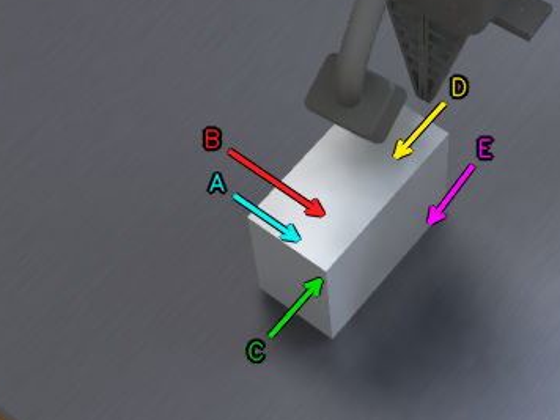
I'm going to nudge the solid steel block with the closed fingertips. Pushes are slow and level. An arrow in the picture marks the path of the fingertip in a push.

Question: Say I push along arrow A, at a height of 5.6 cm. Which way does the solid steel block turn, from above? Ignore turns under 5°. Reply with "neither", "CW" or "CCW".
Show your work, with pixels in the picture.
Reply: The push goes from (235, 196) to (296, 238).
In the picture, it goes mostly right.
The center of mass is at (351, 212). Projected to the push's height, it's at (350, 196).
The push's line passes below the center of mass.
Pushing right, below the center of mass, turns it counterclockwise.
Answer: CCW
